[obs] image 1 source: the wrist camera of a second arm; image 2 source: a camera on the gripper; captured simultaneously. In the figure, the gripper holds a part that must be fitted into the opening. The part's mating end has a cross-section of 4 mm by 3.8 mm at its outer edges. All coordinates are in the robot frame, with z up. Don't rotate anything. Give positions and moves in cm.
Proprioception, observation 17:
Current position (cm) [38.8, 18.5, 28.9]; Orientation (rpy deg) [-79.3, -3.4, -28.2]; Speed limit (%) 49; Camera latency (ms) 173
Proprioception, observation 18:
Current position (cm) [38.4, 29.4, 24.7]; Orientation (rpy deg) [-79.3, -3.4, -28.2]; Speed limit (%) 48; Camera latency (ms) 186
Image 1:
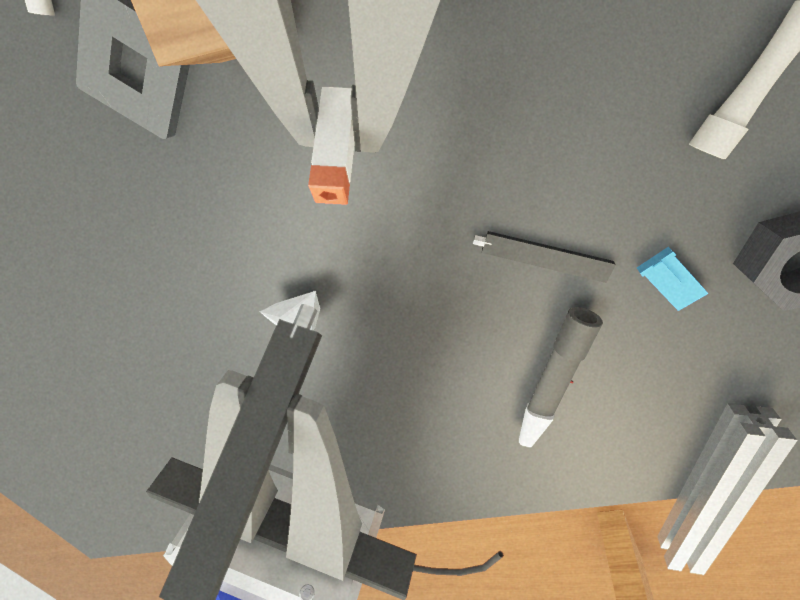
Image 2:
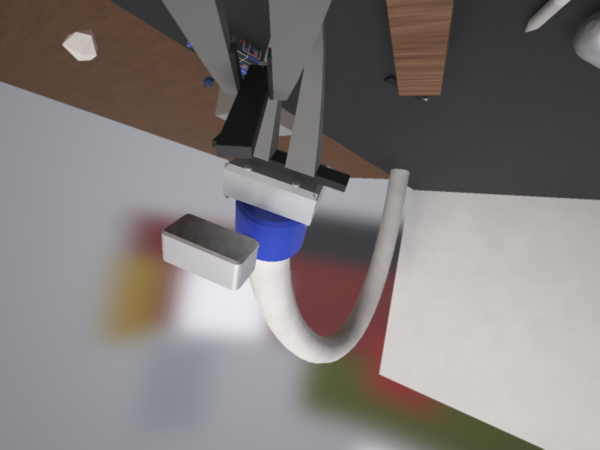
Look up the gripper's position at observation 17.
[38.8, 18.5, 28.9]

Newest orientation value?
[-79.3, -3.4, -28.2]
